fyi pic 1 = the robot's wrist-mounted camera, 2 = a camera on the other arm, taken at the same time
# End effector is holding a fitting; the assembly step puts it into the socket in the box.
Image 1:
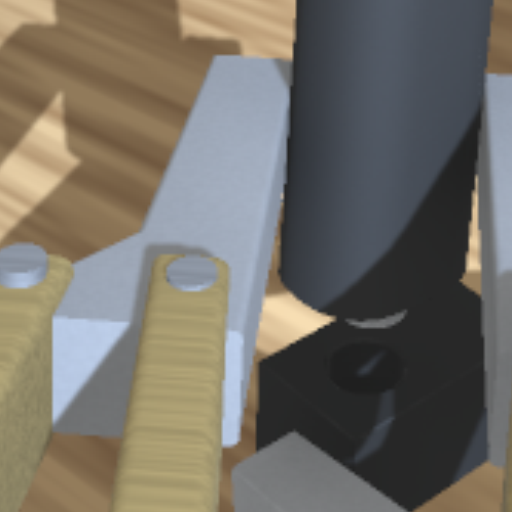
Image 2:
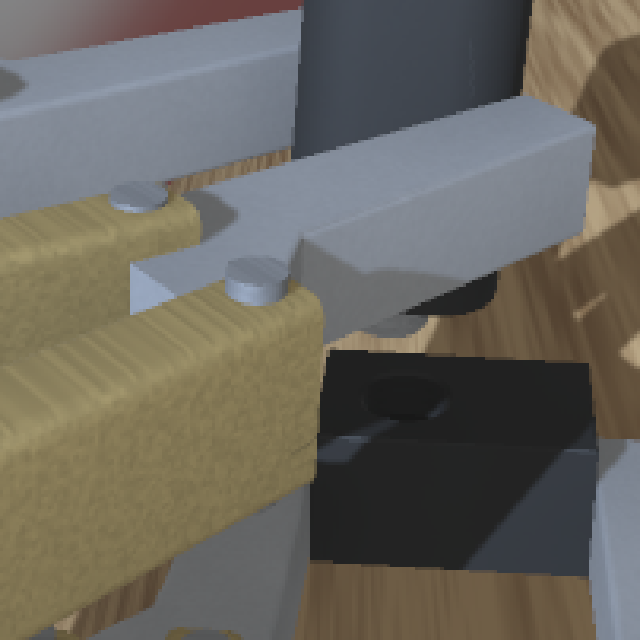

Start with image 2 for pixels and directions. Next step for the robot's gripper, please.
Swing the fitting's rear end 4° left, pivoting on its tip. Move the fitting 2 mm right and 3 mm away from the camera. Then guide it straight in.
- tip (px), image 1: (370, 306)
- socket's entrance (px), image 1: (366, 365)
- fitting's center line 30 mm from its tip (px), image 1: (389, 76)
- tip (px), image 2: (386, 317)
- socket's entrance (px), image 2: (405, 395)
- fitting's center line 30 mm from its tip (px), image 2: (412, 55)
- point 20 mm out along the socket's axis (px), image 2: (411, 232)
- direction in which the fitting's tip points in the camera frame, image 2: [-0.10, 0.94, 0.34]
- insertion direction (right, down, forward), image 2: [-0.03, 0.94, 0.34]
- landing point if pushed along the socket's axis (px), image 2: (383, 407)
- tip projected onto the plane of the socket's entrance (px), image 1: (367, 385)
